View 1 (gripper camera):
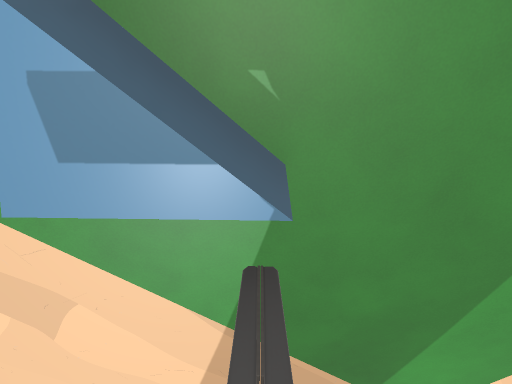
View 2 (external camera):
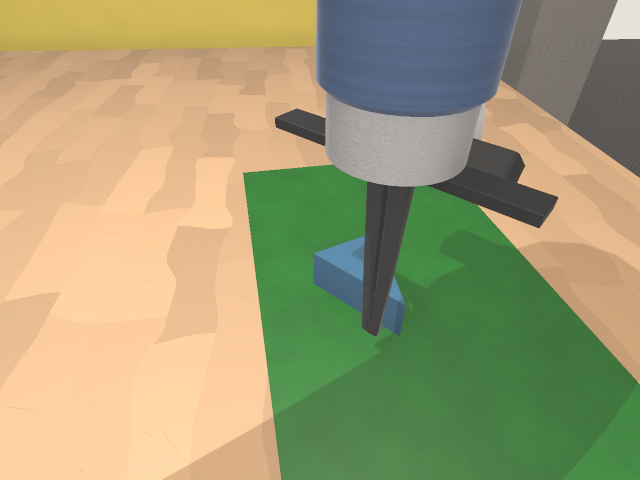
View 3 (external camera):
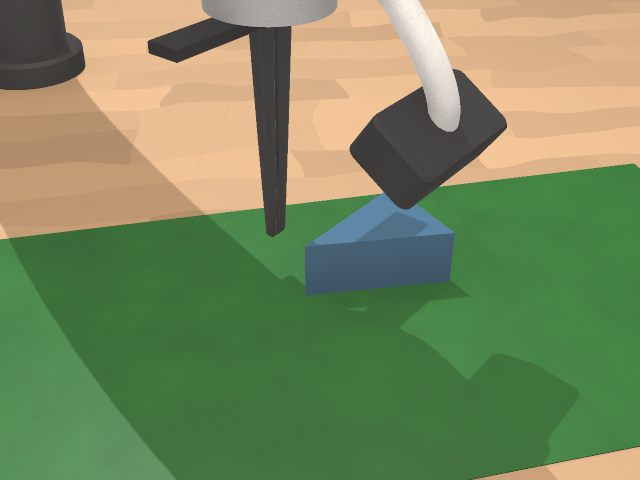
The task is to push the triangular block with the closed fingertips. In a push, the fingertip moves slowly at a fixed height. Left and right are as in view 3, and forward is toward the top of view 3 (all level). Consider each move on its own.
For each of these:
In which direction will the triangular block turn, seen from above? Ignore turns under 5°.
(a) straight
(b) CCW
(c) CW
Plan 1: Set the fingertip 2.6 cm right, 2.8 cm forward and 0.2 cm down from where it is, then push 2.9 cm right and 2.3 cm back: a
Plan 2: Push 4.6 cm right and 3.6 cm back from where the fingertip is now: b
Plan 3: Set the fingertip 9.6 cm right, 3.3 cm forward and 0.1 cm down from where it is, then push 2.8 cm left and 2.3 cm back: a
